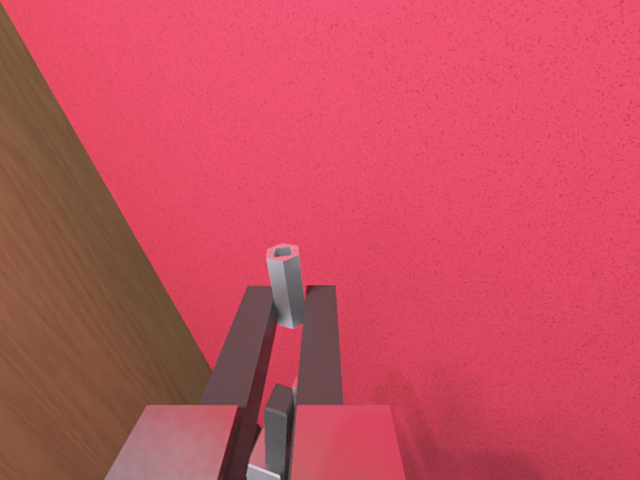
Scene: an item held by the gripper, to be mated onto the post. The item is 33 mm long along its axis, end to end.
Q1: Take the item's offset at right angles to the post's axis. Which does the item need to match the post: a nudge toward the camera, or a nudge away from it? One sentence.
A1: It needs a nudge away from the camera.

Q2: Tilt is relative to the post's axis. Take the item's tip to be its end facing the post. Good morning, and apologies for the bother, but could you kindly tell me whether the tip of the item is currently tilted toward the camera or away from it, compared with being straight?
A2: Toward

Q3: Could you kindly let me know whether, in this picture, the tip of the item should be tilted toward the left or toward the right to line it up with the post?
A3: The tip should be tilted toward the left.

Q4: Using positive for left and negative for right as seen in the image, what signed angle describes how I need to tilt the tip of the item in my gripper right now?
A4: 2°

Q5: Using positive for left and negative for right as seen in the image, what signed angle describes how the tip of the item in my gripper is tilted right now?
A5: -2°

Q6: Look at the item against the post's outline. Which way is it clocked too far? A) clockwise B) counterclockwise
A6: B
